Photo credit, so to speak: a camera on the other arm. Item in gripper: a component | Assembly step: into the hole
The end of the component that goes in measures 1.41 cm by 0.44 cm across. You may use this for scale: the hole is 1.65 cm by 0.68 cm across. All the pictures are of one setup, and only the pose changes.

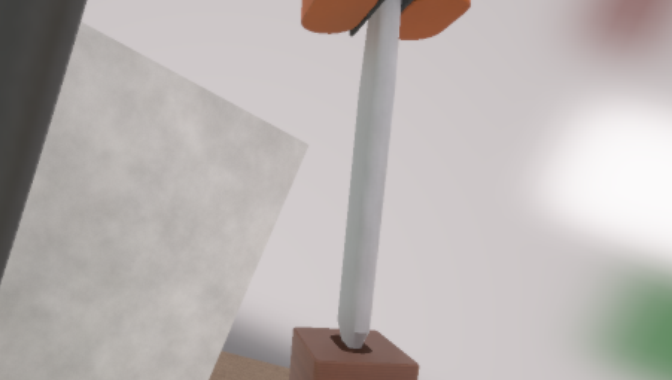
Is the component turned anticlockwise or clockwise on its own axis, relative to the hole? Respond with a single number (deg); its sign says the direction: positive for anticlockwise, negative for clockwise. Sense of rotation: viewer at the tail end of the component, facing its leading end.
0

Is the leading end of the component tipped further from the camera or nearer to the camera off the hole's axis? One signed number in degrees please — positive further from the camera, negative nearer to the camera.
0

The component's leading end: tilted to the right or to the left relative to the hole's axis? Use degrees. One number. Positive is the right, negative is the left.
0

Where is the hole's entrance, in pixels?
[350, 343]

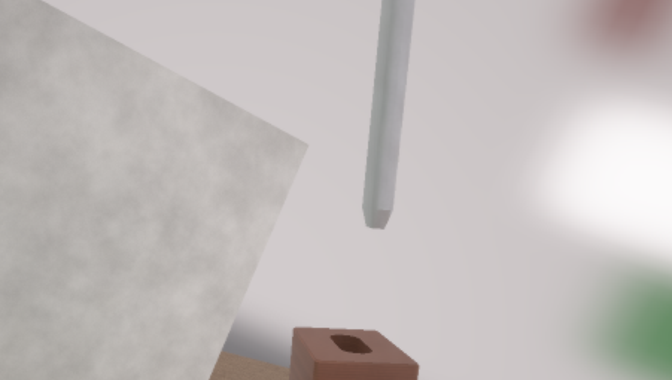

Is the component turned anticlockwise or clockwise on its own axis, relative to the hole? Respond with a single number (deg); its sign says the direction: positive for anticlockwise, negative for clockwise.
-4

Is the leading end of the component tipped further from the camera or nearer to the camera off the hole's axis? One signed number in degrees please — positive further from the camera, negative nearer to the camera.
0

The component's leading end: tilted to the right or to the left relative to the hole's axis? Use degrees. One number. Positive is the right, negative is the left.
0

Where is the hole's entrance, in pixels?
[350, 343]

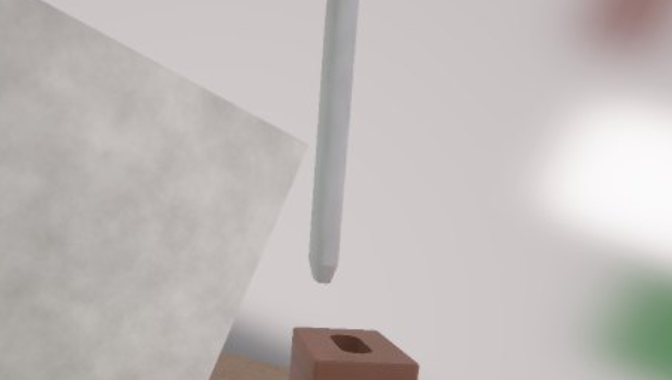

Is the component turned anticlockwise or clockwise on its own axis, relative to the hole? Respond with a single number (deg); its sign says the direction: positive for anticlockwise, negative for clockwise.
-1

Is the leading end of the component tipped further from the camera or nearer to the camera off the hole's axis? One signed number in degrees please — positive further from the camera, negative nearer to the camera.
0

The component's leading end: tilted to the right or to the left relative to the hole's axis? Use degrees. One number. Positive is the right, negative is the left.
1

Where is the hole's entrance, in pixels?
[350, 343]

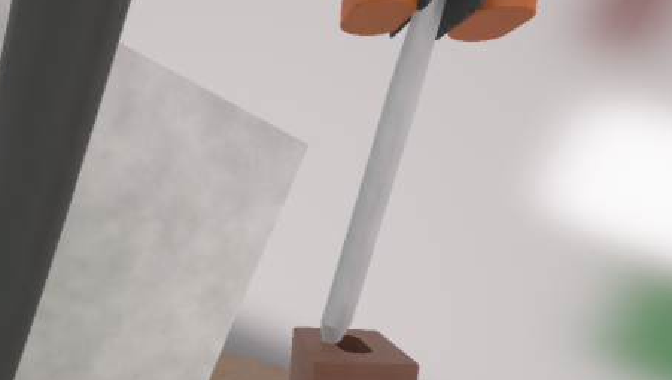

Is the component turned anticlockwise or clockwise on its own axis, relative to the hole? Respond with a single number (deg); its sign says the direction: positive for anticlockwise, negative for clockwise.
-26

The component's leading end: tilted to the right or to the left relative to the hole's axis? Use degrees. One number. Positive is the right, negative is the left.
-11

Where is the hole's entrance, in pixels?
[350, 343]

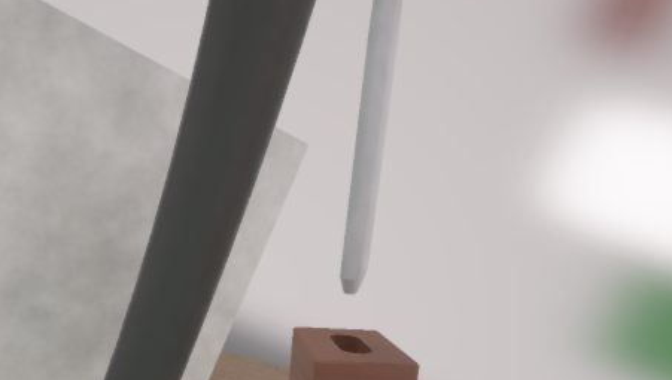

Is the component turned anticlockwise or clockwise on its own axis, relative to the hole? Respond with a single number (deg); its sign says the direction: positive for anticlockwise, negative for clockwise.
-23

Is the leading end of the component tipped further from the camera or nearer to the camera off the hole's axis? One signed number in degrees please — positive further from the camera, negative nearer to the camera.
7

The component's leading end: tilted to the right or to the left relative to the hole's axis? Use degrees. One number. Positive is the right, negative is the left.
-1

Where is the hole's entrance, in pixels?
[350, 343]

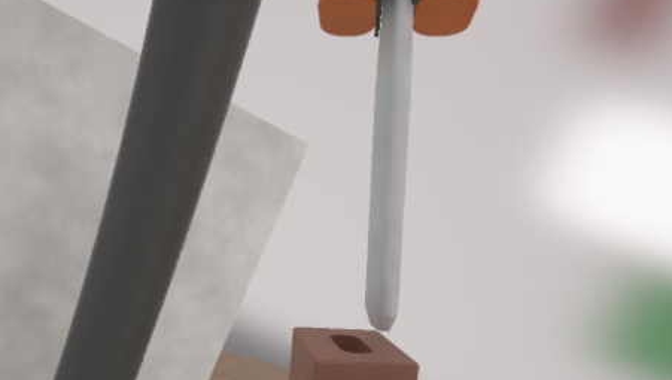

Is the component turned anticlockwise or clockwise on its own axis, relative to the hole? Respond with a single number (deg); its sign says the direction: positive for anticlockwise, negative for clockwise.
0

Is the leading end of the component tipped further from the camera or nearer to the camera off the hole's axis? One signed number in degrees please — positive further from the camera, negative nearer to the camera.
1

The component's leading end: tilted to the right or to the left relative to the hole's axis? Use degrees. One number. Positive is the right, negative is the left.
3

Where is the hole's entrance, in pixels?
[350, 343]

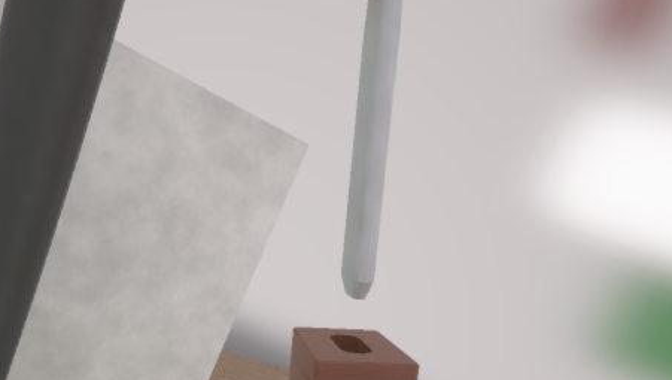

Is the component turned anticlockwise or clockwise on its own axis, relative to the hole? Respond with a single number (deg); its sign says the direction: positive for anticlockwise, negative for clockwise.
0

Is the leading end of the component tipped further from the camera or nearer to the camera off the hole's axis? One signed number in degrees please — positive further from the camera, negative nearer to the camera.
0

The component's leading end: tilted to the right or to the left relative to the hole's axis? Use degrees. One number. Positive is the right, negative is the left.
0

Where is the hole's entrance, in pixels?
[350, 343]

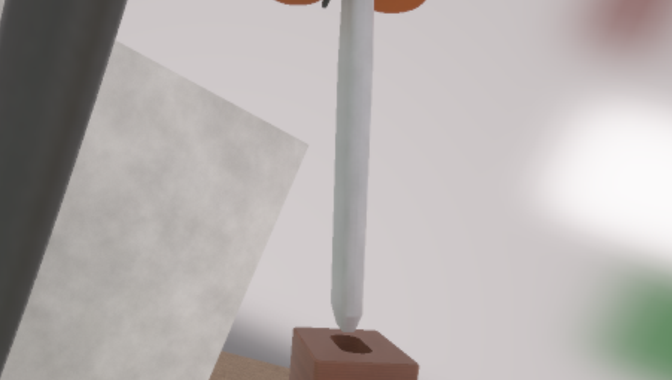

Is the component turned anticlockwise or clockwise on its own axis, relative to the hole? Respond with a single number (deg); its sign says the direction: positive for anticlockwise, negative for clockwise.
-1

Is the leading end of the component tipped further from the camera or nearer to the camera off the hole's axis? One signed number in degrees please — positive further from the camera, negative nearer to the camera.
4

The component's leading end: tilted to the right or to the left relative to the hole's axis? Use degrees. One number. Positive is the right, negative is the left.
3

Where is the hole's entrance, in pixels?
[350, 343]
